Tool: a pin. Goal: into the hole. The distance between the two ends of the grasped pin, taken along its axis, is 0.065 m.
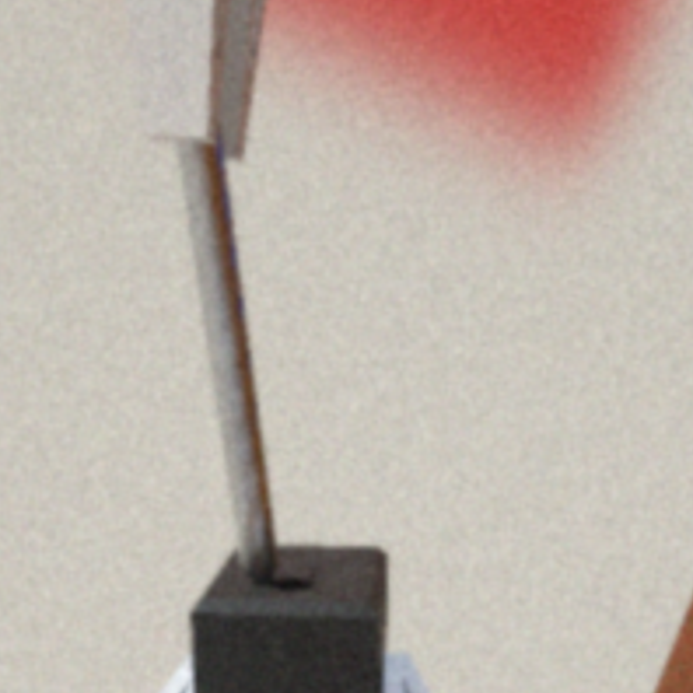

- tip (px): (262,581)
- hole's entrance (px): (292,584)
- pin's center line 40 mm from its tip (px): (213,240)
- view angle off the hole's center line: 75°
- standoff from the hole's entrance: 0 mm
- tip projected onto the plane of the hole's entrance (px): (262,585)
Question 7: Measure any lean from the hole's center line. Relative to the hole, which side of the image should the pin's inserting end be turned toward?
Left
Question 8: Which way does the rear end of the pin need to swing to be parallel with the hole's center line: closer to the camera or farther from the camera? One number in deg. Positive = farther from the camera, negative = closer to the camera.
11
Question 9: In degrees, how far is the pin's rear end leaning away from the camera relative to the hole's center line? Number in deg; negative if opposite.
-11
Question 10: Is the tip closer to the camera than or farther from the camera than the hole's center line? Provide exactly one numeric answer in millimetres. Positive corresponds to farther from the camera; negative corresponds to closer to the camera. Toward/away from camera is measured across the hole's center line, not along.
0
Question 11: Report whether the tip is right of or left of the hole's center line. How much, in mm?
left, 4 mm
